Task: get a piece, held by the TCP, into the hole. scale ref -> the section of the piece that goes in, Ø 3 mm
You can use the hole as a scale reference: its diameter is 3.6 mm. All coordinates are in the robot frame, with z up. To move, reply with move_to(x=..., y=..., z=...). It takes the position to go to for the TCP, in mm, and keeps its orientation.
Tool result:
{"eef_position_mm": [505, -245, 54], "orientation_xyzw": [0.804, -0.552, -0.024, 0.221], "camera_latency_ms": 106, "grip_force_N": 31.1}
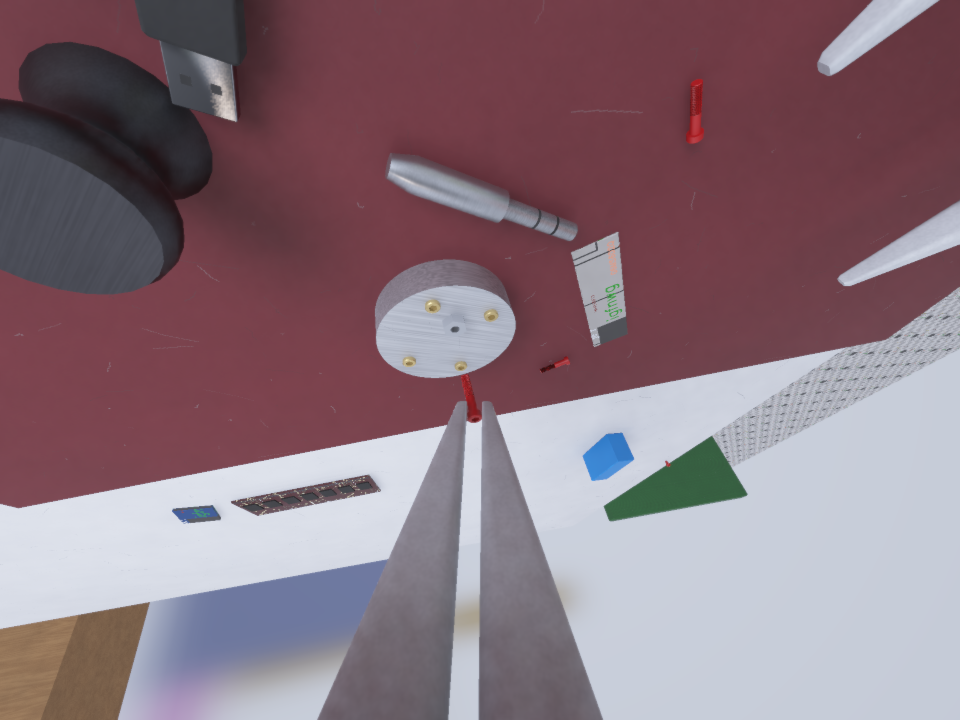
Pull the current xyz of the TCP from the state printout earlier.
[505, -245, 54]
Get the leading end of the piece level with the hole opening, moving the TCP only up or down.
move_to(x=505, y=-245, z=30)
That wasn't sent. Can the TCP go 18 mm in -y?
move_to(x=505, y=-263, z=54)
